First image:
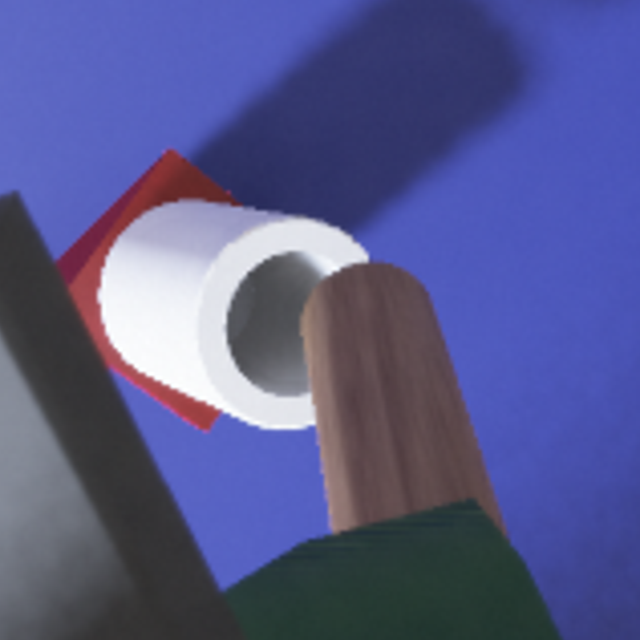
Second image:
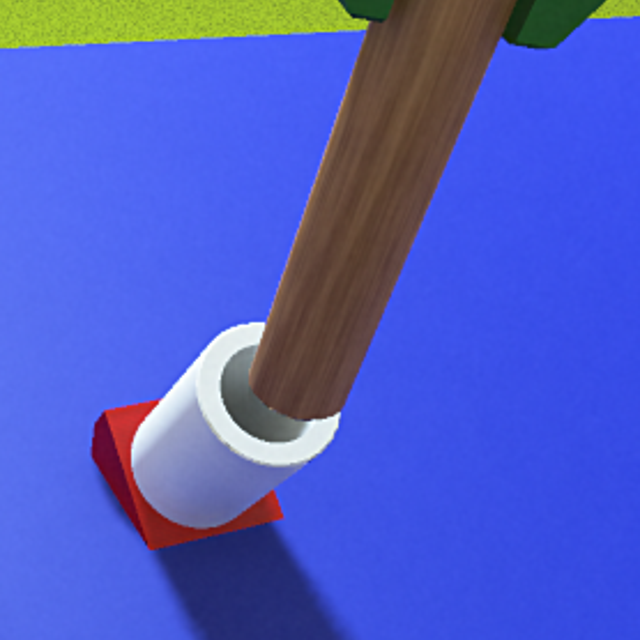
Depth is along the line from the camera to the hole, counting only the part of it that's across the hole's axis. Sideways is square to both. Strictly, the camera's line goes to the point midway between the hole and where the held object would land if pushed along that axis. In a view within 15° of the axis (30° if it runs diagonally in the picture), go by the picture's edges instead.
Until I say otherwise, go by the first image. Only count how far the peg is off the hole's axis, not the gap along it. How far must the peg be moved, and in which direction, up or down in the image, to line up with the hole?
3.2 mm down
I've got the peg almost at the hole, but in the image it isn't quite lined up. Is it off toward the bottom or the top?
top
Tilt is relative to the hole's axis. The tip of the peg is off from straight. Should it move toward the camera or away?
toward
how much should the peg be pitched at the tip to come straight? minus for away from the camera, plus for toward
+14°
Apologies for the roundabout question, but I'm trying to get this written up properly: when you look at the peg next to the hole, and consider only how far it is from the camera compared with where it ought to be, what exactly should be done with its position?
Move it closer to the camera
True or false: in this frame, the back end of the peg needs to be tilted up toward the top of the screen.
True
